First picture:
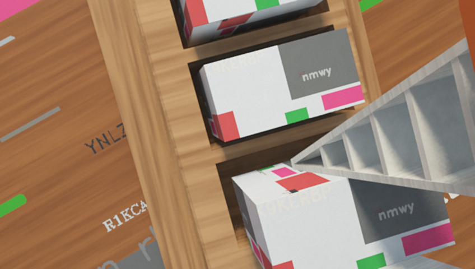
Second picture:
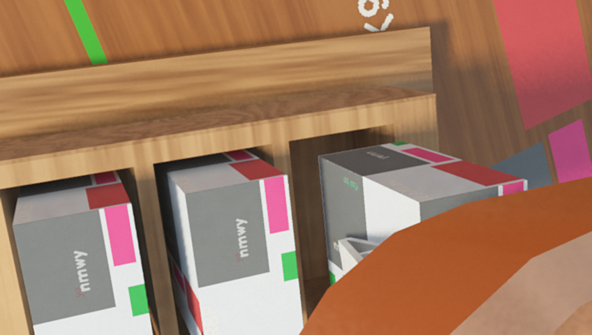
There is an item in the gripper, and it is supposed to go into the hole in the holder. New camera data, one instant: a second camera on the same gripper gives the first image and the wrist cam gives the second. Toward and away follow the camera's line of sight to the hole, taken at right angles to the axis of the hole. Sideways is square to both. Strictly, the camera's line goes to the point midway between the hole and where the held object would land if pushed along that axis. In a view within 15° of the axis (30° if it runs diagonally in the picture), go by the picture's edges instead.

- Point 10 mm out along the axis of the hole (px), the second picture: (364,233)
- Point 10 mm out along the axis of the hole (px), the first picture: (305,189)
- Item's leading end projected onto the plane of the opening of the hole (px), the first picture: (300,189)
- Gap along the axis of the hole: 8.8 mm
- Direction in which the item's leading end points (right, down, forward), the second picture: [-0.33, -0.19, 0.92]
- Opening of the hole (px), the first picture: (299,185)
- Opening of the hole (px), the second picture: (350,224)
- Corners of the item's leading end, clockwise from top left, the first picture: (231,177), (360,140), (377,207), (250,246)
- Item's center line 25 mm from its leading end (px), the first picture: (324,204)
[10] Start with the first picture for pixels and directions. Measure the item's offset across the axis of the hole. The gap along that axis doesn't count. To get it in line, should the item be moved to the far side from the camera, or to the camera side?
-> To the camera side, 1.2 mm.
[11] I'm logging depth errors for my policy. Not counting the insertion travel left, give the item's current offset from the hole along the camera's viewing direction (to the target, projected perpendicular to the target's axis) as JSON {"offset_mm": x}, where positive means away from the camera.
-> {"offset_mm": 1.2}
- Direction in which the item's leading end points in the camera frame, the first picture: [-0.12, -0.05, 0.99]
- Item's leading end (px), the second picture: (367,231)
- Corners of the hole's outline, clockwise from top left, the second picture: (288,141), (394,123), (405,299), (307,324)
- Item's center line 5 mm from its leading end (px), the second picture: (374,235)
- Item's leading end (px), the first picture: (305,192)
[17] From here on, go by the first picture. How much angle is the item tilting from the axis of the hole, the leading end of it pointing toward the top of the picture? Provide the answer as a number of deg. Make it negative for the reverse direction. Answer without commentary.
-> 0.0
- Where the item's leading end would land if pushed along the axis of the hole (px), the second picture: (355,223)
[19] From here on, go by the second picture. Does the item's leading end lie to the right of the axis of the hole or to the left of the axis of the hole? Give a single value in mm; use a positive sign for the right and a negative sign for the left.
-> 1.6
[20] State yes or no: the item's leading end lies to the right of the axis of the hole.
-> Yes
